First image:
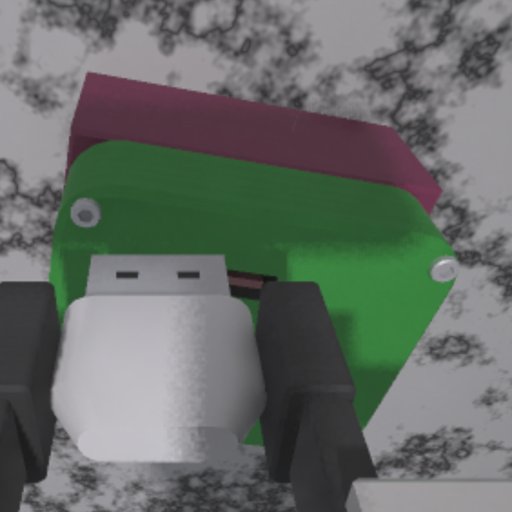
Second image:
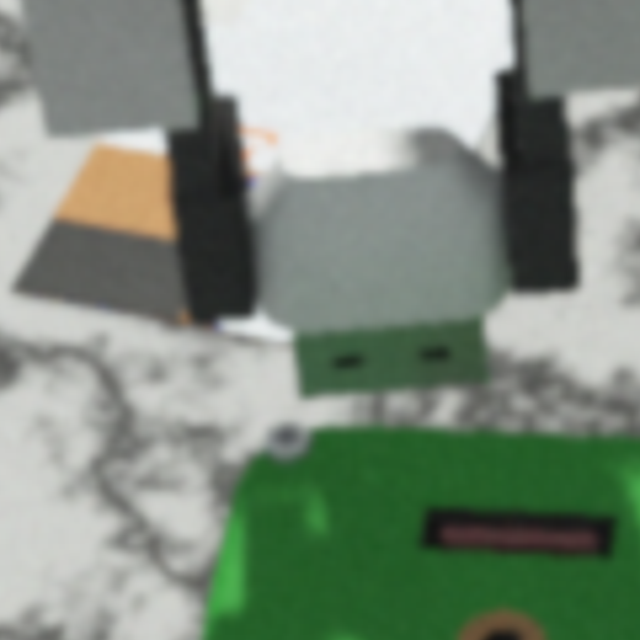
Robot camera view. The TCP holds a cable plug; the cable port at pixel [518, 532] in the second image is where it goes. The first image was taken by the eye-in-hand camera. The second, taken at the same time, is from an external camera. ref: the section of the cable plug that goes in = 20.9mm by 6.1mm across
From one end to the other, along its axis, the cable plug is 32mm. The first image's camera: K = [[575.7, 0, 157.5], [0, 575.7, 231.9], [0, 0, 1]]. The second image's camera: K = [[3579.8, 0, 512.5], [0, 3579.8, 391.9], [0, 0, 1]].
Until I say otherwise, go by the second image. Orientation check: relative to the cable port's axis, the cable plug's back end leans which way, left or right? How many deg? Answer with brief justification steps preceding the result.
Leading end at (393, 373)
30 mm back along its center line: (371, 168)
If it were straight, that would be at (371, 168)
The difference has a component of 0.0 px right
At about 9.7 px/mm, that's 0.0 / 9.7 = 0.0 mm
Its back end leans asin(0.0 / 30) = 0° that way
Final answer: 0°
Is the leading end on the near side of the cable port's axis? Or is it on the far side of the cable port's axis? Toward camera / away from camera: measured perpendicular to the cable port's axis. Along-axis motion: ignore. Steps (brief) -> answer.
The second image: leading end at (393, 373), cable port at (518, 532)
The first image: leading end at (157, 268), cable port at (220, 281)
Let g be the gap along the axis, d the offset away from the second image's camera, and s the offset to the right in the second image
s ≈ -12.0 mm
In the second image it looks 18.2 mm out along the axis: 0.68 g + 0.74 d + 0.02 s = 18.2
In the first image it looks -3.4 mm out along the axis: 0.64 g - 0.76 d + 0.13 s = -3.4
Solving: g = 12.8 mm, d = 13.2 mm
Final answer: far side
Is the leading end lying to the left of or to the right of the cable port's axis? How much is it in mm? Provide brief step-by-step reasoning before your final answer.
Leading end at (393, 373), cable port at (518, 532)
Gap along the axis ≈ 12.8 mm
Pushed straight in, it lands at (401, 454)
Its miss has a component of 109.0 px left
Scale that way ≈ 9.06 px/mm
Offset = 109.0 / 9.06 = 12.0 mm
Final answer: left, 12.0 mm
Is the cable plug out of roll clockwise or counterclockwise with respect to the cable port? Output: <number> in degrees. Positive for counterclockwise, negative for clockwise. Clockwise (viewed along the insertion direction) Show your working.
Across its leading end, its midline runs from (297, 382) to (488, 364)
Matched to the cable port, that would run from (298, 369) to (488, 377)
So it's rolled about 11° counterclockwise
Final answer: 11
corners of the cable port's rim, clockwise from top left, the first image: (169, 260), (278, 276), (268, 302), (162, 286)
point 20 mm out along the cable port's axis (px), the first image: (231, 359)
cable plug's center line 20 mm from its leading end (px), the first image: (157, 362)
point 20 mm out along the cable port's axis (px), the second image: (508, 403)
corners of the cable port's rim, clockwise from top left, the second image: (425, 505), (618, 514), (612, 559), (417, 549)
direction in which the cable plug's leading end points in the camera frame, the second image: [0.05, 0.70, 0.71]
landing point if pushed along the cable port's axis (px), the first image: (157, 224)
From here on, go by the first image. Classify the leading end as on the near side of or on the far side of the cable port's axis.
near side
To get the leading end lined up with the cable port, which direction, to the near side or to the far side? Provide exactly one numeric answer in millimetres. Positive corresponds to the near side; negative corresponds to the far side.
-14.3
